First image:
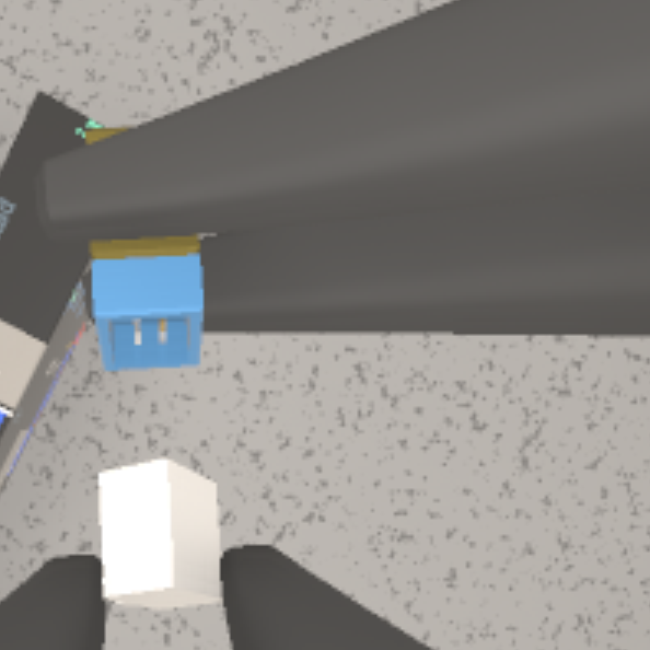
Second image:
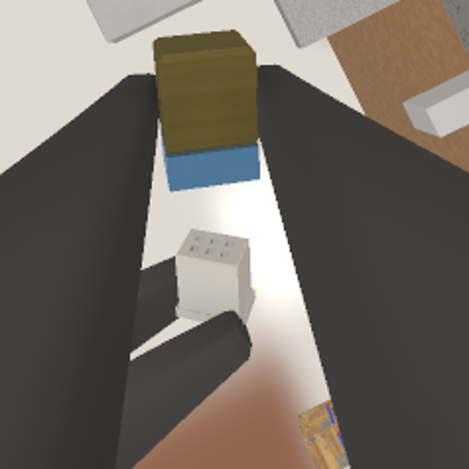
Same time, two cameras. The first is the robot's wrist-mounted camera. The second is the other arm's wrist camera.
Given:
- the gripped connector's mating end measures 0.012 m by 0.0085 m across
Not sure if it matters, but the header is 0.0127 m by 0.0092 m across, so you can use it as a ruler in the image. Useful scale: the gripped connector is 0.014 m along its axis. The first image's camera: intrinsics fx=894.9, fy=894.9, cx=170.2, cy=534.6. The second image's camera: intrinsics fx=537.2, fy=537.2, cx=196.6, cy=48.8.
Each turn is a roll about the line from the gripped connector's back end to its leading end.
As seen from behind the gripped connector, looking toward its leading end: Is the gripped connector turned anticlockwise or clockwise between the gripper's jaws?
anticlockwise
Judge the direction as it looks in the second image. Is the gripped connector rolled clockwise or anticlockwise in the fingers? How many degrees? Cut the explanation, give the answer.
clockwise, 28 degrees
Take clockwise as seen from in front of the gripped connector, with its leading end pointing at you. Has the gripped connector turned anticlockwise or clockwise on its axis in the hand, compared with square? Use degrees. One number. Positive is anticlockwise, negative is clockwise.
-28
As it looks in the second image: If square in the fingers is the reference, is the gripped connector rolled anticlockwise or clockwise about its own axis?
clockwise
